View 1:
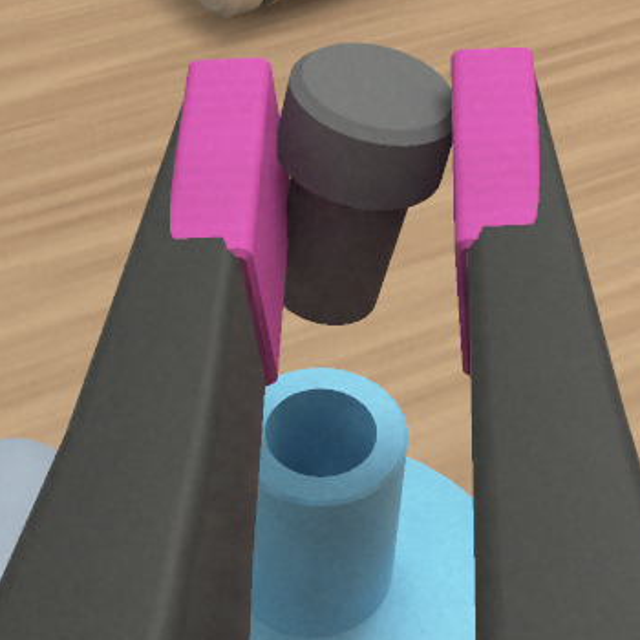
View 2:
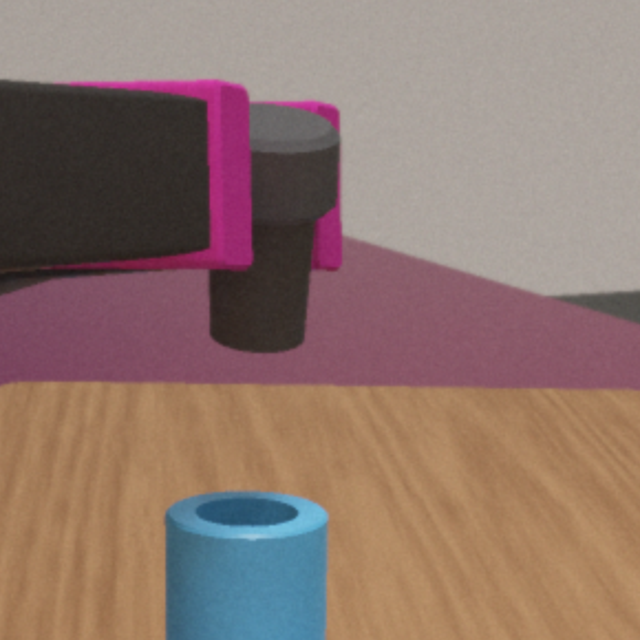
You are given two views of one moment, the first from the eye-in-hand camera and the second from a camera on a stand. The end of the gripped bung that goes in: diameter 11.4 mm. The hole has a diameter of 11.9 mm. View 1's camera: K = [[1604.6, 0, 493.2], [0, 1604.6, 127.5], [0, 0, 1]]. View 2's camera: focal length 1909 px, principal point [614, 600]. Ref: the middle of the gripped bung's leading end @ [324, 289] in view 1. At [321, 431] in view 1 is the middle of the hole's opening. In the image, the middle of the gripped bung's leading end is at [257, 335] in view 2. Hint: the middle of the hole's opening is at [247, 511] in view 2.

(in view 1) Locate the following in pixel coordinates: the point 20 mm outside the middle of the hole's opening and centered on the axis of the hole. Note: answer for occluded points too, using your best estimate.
[329, 300]

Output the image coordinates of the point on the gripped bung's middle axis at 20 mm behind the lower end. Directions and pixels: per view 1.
[367, 124]

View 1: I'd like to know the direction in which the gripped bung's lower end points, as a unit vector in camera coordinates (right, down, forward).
[-0.25, 0.81, 0.53]

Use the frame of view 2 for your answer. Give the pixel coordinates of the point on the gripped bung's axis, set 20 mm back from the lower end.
[264, 161]

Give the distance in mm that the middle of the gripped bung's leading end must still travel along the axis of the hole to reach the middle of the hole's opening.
20.7 mm

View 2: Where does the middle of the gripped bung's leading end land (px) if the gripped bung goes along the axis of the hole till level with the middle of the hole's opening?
[255, 511]

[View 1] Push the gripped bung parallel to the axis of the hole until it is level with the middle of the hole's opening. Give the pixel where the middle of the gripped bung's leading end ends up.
[316, 425]

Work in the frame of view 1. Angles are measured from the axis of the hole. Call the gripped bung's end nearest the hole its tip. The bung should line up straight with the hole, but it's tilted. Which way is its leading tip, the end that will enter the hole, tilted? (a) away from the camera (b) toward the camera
b

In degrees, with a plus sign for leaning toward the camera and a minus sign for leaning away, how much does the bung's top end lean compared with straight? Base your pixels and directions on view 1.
-6°

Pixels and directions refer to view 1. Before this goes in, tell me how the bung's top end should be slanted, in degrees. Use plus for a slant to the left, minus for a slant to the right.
+9°

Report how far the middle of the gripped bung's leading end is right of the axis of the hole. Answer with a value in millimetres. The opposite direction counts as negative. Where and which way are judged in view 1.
-0.5

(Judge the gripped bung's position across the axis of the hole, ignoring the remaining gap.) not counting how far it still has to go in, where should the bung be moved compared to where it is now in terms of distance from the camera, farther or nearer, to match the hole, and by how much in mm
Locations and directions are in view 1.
nearer, 0.8 mm
